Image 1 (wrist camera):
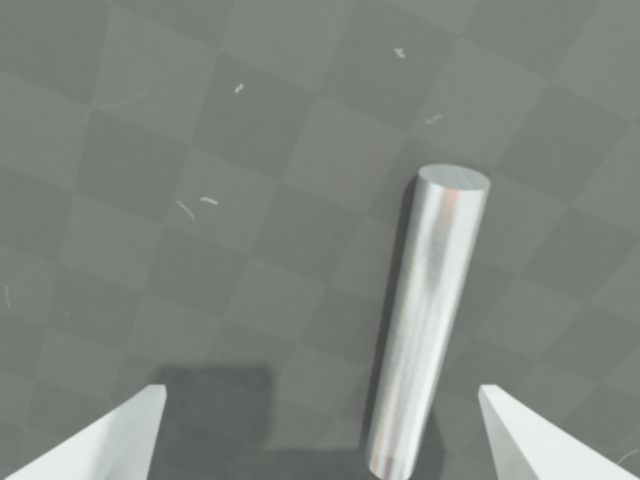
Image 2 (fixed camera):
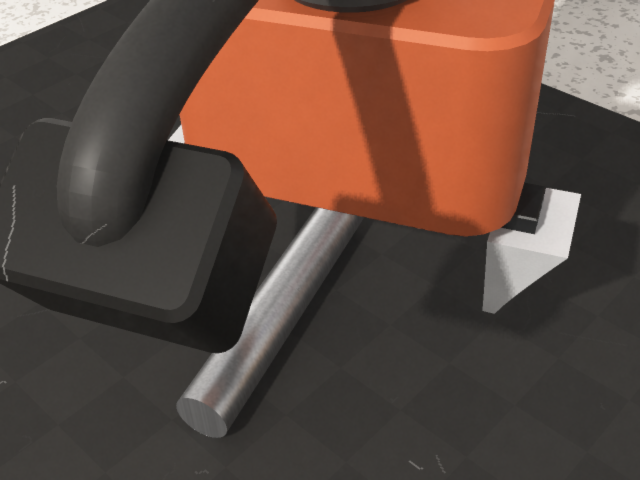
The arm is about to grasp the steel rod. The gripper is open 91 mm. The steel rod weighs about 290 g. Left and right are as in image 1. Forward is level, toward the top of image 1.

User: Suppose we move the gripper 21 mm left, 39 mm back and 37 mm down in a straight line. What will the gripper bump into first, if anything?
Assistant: The steel rod
